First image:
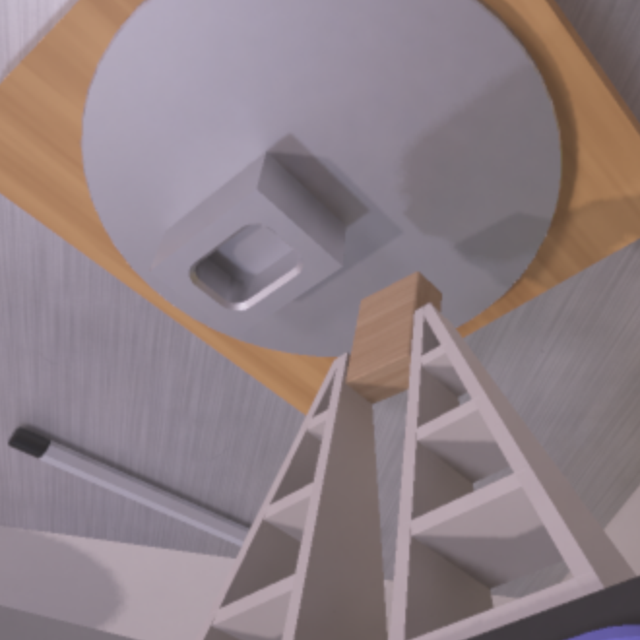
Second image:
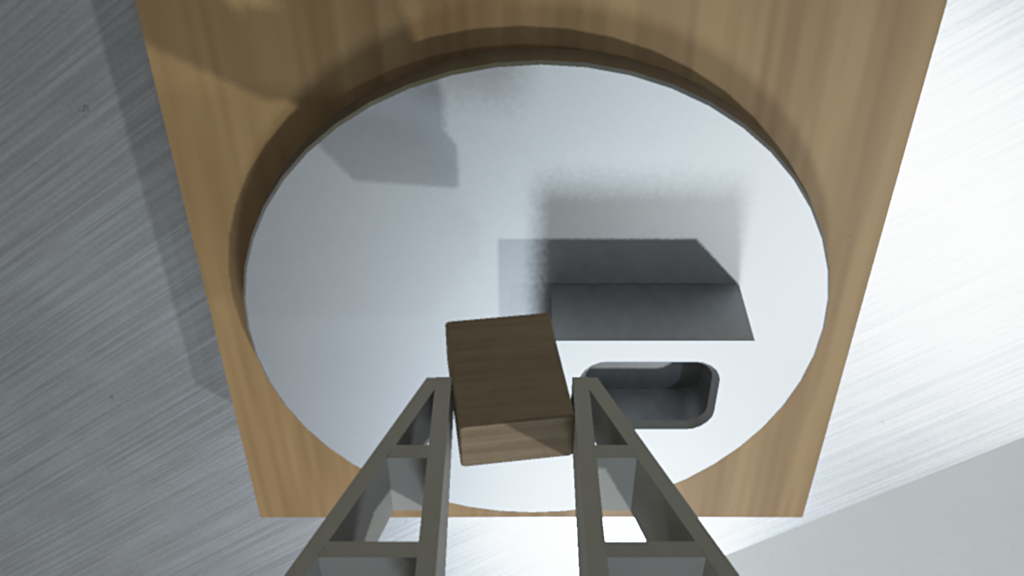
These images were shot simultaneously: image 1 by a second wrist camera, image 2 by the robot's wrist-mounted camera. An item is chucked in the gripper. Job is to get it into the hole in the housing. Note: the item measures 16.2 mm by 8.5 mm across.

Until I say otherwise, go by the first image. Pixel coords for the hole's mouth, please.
[245, 269]
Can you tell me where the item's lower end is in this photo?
[401, 297]
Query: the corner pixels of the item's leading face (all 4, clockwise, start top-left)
[359, 300], [418, 269], [443, 293], [384, 322]
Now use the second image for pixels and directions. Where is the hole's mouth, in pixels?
[647, 396]
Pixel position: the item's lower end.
[497, 336]
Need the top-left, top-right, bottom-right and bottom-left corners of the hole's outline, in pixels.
[586, 366], [715, 366], [705, 425], [582, 425]
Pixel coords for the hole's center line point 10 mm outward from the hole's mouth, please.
[653, 438]
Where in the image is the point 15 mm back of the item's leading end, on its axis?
[510, 404]
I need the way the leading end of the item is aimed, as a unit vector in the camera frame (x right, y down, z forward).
[-0.14, -0.62, 0.77]
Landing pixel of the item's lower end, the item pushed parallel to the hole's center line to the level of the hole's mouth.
[498, 300]
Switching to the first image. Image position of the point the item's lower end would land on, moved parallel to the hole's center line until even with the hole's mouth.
[400, 270]
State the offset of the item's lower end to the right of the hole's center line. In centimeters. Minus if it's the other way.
3.40
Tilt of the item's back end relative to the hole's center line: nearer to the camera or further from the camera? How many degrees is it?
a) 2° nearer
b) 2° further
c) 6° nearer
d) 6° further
d
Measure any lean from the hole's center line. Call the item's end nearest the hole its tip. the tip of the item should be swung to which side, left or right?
left
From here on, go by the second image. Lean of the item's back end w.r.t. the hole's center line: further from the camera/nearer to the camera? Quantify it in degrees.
1° further
